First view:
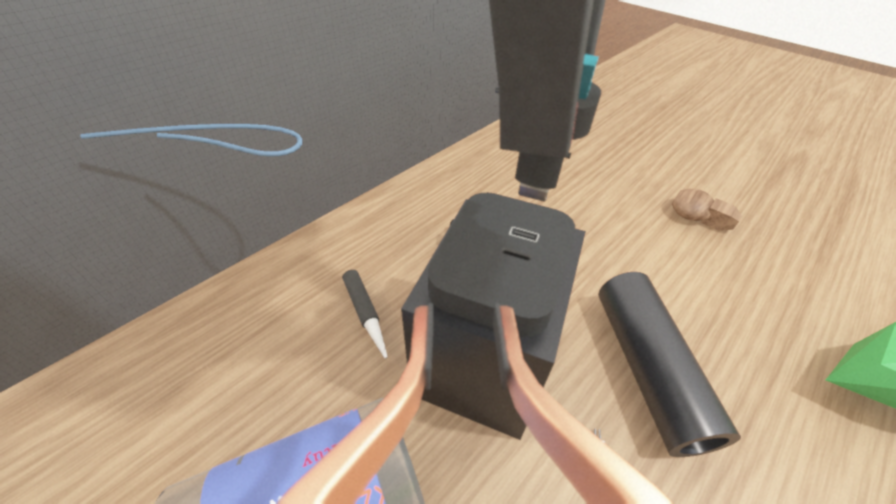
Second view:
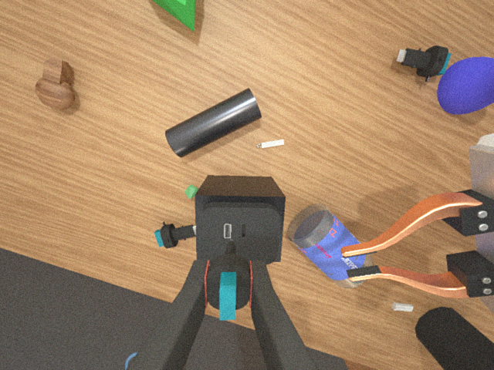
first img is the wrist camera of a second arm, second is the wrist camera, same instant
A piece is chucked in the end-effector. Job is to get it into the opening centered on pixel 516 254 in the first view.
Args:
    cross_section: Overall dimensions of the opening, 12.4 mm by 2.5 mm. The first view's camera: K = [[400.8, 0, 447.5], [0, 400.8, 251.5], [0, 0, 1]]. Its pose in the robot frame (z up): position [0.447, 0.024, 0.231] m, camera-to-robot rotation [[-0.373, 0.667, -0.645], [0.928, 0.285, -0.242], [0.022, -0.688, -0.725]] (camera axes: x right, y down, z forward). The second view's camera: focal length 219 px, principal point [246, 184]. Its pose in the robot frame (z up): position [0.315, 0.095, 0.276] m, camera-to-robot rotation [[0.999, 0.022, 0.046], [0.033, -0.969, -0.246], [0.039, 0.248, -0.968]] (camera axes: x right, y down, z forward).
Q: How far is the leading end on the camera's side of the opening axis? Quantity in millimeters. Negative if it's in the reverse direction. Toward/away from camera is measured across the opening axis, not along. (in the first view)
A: -10.0
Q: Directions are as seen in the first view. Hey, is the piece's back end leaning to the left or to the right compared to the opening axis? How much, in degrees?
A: 0°
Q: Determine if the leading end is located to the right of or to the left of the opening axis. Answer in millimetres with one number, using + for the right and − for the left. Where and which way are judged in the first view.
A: 1.3
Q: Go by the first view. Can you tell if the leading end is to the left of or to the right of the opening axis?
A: right
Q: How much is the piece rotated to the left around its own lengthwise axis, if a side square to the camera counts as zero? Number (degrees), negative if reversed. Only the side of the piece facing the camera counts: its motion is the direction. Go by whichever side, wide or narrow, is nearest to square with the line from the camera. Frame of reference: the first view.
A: 6
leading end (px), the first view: [531, 197]
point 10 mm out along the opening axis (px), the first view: [519, 238]
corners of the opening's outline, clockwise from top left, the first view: [503, 248], [530, 256], [529, 260], [502, 252]
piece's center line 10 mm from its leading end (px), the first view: [536, 177]
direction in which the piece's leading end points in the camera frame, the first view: [-0.02, 0.69, 0.73]
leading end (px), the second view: [231, 245]
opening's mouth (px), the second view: [243, 231]
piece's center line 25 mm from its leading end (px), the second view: [229, 265]
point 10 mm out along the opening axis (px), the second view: [243, 236]
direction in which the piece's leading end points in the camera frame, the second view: [-0.04, -0.25, 0.97]
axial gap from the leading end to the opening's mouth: 24.9 mm
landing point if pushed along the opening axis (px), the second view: [232, 230]
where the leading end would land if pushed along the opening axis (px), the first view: [522, 239]
